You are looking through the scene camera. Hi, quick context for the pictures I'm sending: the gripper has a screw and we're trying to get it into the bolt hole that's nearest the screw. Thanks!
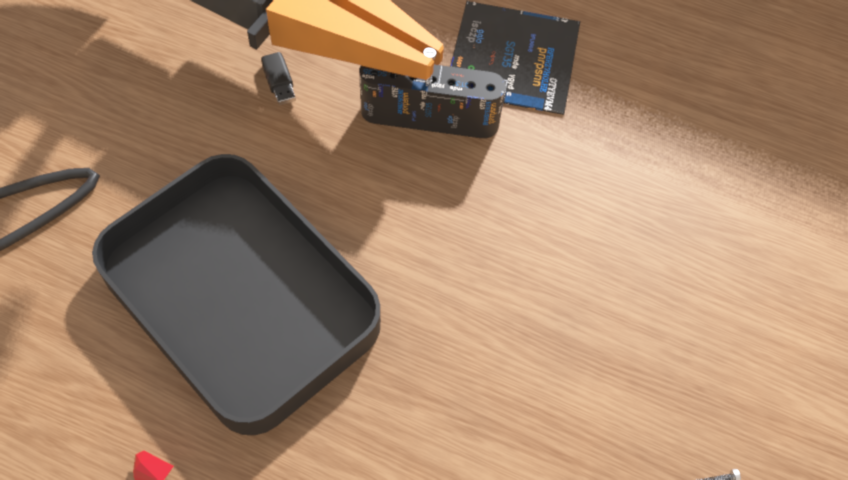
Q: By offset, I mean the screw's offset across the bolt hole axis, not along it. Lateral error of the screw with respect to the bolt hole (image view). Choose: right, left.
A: Left
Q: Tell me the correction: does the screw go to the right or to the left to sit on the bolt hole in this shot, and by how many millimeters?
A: To the right, 2 millimeters
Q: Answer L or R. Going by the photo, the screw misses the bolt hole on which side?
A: L
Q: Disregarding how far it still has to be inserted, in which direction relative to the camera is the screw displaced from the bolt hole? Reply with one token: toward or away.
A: toward
